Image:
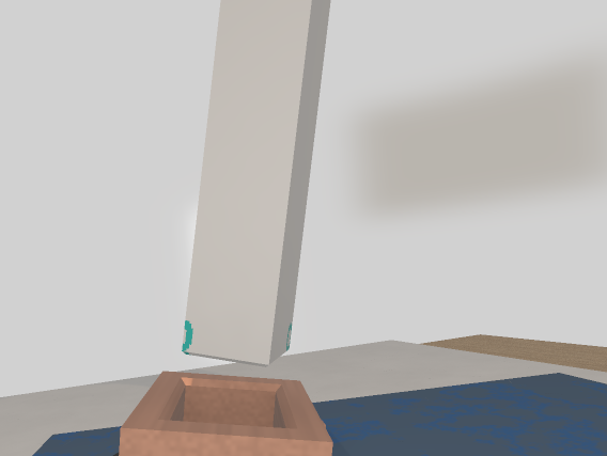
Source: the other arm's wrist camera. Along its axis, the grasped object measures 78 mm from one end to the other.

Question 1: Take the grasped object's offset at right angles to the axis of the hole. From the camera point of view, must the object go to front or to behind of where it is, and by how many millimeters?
To behind, 2 mm
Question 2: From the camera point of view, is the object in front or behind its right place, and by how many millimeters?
In front, 2 mm
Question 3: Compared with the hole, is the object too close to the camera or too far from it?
Too close
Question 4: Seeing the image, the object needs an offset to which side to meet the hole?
The left
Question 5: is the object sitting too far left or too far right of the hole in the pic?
too far right
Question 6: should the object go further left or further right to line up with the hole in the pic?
further left
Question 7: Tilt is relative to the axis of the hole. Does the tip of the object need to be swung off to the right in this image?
Yes.
